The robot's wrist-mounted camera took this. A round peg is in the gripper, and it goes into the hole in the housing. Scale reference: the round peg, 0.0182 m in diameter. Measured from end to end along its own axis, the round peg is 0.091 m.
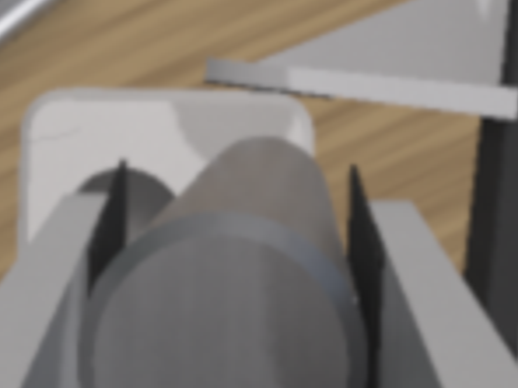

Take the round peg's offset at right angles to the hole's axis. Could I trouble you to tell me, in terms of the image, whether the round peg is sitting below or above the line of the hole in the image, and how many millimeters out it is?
Above, 5.2 mm

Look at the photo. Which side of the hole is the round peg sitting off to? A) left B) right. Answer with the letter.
B

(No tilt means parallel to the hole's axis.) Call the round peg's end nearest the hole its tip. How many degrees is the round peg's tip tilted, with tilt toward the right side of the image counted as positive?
4°

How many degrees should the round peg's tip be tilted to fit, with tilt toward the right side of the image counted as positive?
-4°

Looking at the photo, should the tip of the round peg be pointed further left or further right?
It should be pointed further left.
